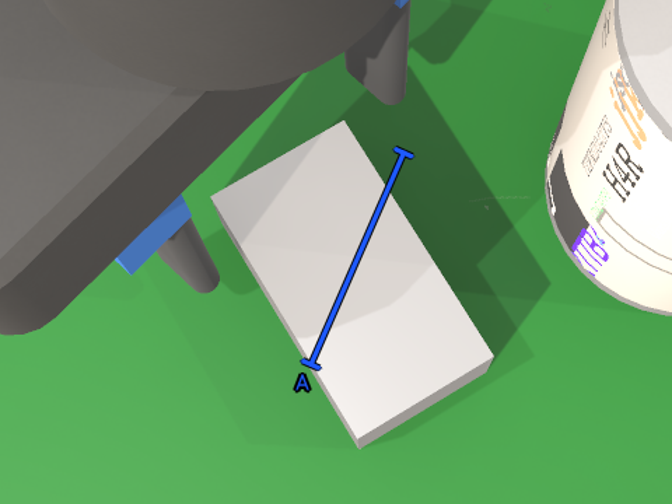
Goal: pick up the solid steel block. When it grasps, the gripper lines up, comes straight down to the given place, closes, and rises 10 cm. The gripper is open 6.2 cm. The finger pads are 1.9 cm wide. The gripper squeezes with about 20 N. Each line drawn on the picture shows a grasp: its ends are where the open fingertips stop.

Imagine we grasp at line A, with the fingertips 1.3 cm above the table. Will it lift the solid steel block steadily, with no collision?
No
